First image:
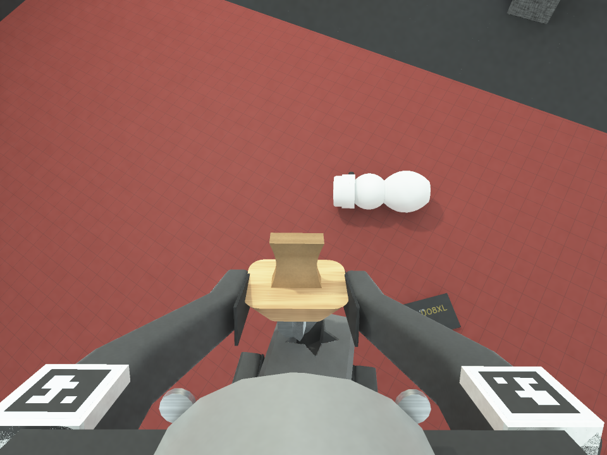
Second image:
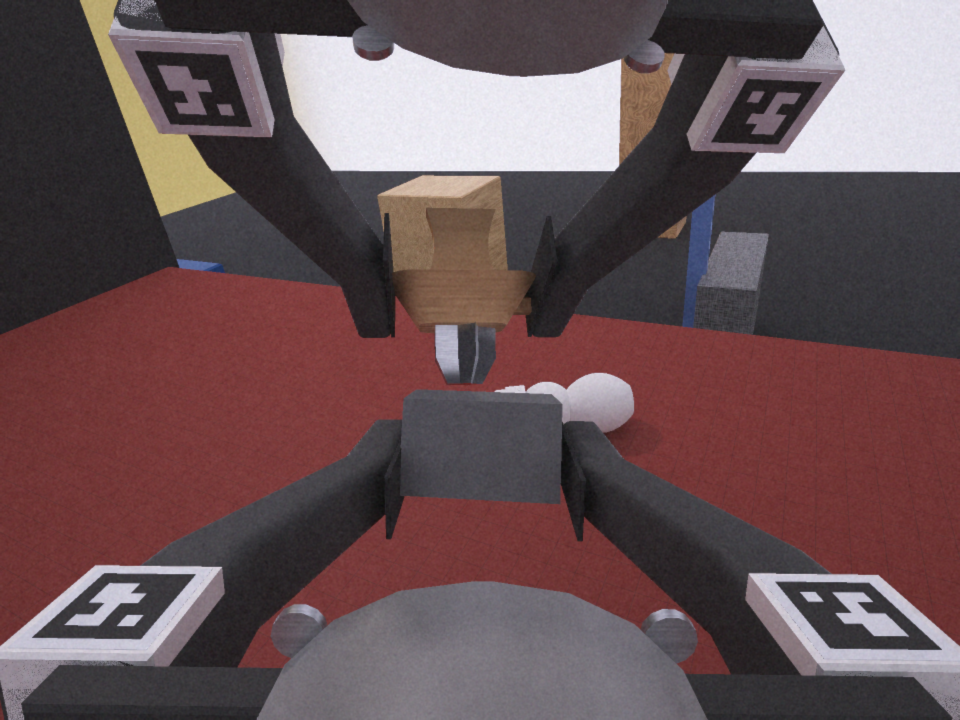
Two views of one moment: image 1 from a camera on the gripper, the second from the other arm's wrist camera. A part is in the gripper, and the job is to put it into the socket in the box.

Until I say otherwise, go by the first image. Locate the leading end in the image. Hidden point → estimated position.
[295, 331]
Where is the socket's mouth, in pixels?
[311, 333]
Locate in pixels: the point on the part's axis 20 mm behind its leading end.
[296, 296]
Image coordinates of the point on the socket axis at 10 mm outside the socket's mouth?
[313, 317]
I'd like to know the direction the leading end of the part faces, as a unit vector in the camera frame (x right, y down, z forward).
[-0.02, 0.85, 0.53]
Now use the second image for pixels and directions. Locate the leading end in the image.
[463, 384]
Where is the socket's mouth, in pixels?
[487, 398]
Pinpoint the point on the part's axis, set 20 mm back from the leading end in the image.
[461, 311]
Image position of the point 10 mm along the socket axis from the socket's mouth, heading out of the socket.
[488, 362]
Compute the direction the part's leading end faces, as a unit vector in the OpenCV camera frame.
[0.02, 0.99, -0.11]
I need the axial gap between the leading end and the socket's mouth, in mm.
3.5
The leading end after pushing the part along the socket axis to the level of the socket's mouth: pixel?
[462, 397]
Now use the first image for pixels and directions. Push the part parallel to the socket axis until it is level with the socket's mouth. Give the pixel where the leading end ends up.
[295, 337]
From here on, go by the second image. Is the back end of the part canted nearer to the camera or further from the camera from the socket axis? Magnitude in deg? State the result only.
1° nearer
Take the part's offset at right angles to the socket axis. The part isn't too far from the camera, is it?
No, it isn't.
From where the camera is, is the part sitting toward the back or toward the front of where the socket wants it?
front
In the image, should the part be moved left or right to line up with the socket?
Right
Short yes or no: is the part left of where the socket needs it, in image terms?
Yes
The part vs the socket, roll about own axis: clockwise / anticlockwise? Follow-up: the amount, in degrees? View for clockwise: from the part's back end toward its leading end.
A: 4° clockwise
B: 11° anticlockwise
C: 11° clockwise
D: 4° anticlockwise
B
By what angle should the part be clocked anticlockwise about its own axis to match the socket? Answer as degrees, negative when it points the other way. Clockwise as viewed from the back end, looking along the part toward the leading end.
-11
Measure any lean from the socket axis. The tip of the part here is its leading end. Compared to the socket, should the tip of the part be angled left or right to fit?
Left.
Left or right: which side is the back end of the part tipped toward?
Left
